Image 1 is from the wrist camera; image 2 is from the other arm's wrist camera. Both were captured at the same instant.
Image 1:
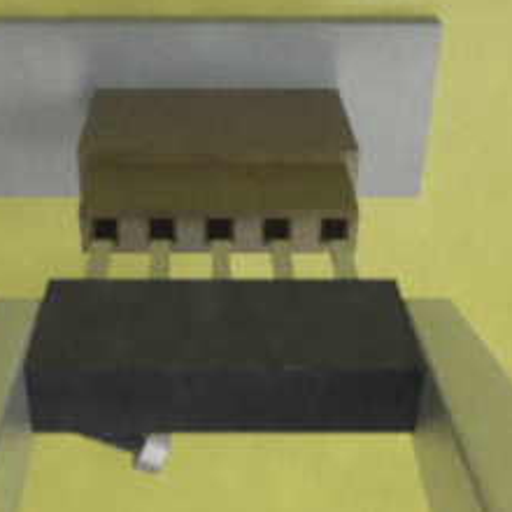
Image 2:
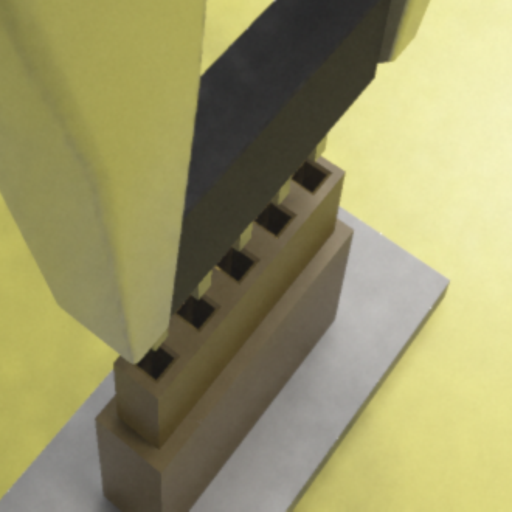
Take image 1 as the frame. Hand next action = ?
It's lined up and straight, so slide it straight in.
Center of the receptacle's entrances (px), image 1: [218, 231]
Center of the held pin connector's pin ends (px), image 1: [220, 248]
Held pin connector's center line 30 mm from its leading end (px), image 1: [223, 384]
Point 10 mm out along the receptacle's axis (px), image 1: [219, 267]
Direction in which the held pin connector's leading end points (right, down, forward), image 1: [0.00, -0.53, 0.84]
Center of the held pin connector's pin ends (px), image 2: [237, 239]
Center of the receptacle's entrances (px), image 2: [235, 262]
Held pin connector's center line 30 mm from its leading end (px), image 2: [248, 98]
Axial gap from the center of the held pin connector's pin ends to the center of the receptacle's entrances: 5.2 mm
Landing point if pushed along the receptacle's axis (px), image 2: [235, 259]
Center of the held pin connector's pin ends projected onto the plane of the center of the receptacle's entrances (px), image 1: [220, 230]
